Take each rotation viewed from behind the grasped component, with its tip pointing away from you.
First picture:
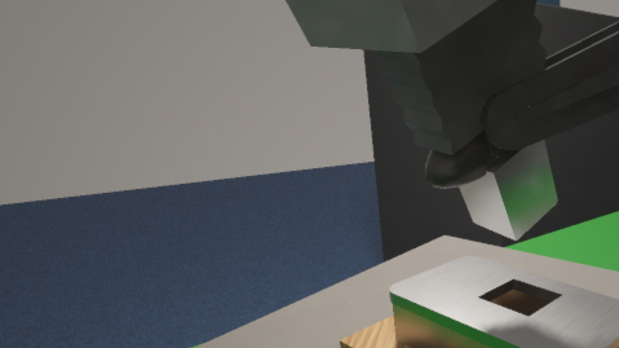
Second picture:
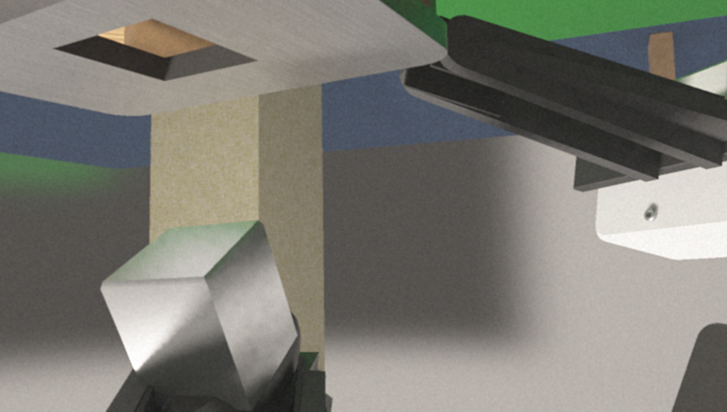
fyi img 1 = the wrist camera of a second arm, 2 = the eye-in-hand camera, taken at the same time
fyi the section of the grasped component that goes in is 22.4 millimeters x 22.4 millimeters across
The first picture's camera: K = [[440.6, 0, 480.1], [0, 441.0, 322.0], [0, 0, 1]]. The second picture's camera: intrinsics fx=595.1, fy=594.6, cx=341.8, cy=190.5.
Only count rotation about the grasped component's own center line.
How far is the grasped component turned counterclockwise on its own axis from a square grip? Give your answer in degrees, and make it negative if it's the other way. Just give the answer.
19
